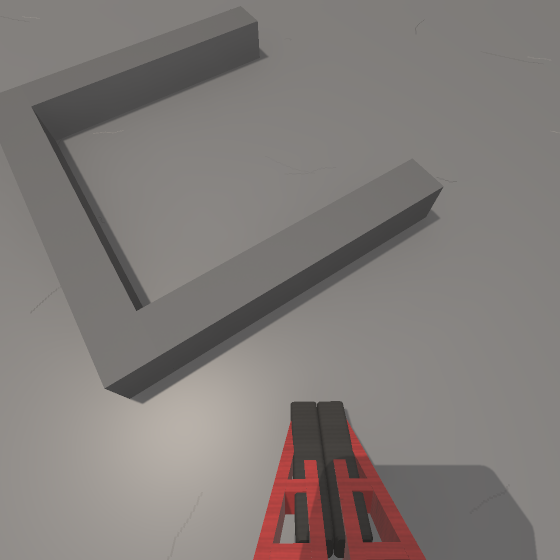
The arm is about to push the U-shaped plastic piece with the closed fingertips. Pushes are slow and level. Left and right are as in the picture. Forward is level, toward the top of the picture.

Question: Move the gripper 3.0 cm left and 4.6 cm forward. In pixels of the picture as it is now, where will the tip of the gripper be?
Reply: (226, 273)

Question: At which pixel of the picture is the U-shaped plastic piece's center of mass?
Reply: (161, 173)

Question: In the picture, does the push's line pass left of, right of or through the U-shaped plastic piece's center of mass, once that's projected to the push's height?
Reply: Through it

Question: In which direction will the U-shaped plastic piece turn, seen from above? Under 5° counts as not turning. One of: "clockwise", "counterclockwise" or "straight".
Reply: straight

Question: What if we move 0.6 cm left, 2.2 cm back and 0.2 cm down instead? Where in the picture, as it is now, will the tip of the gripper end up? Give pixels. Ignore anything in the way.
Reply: (297, 493)

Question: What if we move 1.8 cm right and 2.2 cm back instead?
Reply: (387, 494)

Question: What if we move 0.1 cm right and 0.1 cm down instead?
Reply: (319, 410)

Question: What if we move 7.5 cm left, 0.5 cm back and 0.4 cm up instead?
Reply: (53, 428)
